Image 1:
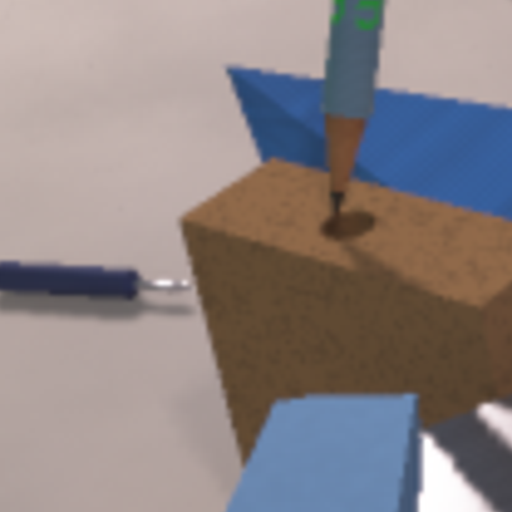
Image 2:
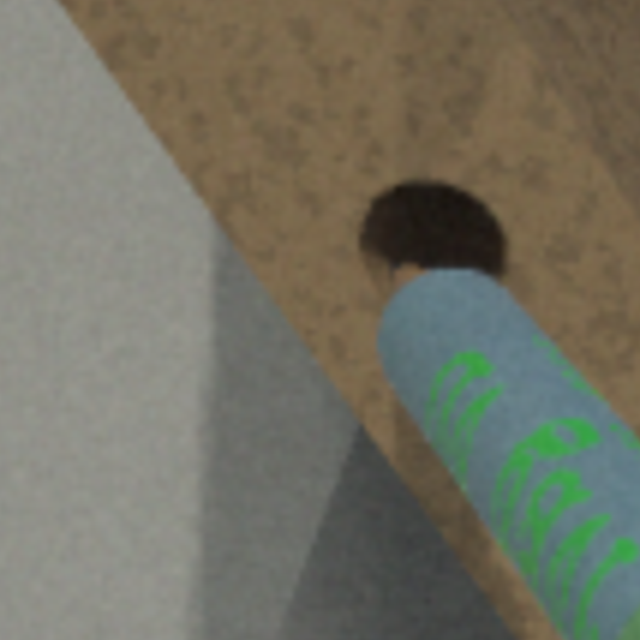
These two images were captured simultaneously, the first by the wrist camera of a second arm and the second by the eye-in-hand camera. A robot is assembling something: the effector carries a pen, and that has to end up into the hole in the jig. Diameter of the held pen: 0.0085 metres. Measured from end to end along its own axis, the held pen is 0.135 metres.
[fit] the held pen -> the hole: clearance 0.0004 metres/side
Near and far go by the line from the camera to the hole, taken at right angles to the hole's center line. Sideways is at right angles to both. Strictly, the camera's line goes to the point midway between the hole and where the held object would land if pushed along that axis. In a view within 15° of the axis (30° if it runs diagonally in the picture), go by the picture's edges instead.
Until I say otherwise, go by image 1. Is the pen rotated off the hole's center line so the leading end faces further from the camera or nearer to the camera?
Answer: Nearer

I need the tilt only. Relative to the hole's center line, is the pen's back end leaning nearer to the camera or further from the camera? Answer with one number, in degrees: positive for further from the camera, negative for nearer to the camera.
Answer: 14

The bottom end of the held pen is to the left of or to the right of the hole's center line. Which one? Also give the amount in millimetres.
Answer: Left, 1.8 mm

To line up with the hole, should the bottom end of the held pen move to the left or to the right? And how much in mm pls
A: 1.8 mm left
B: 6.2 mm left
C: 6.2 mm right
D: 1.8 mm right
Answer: D

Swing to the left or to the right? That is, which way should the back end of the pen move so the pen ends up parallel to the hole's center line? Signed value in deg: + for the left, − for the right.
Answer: 18

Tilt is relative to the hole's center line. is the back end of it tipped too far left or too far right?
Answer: right
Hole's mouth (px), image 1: [348, 224]
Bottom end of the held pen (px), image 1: [335, 216]
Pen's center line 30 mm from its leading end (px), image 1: [355, 38]
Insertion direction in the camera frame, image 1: [0.11, 0.87, 0.49]
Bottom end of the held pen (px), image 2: [395, 269]
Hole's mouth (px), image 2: [432, 252]
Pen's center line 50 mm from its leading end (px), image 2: [587, 515]
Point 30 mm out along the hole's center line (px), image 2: [345, 476]
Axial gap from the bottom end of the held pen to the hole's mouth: 2.3 mm
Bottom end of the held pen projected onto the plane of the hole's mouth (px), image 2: [402, 254]
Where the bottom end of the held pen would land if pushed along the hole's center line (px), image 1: [337, 228]

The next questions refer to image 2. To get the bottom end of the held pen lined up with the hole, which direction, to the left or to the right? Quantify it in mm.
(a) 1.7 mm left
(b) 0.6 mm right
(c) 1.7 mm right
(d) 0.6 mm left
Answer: c

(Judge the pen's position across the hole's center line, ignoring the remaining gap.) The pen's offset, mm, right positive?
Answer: -1.7 mm
